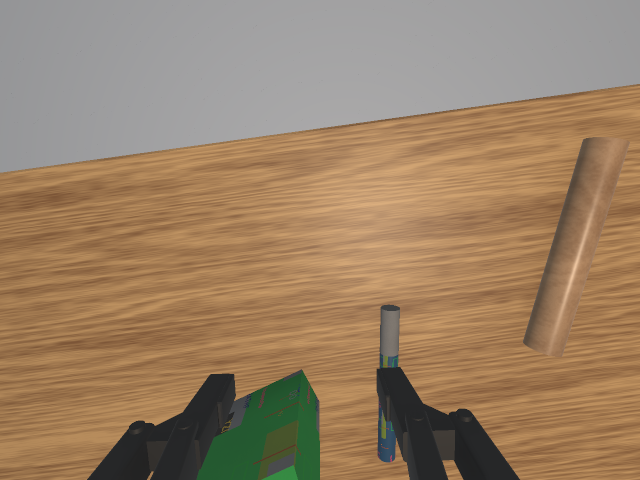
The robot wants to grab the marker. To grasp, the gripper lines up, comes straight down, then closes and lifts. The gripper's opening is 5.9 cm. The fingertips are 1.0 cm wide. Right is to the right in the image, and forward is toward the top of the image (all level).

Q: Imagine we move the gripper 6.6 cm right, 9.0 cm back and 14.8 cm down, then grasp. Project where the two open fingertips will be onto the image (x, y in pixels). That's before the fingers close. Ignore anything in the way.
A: (353, 384) and (420, 382)

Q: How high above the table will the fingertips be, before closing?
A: 0.8 cm

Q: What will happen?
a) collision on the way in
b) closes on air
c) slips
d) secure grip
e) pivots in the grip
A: d
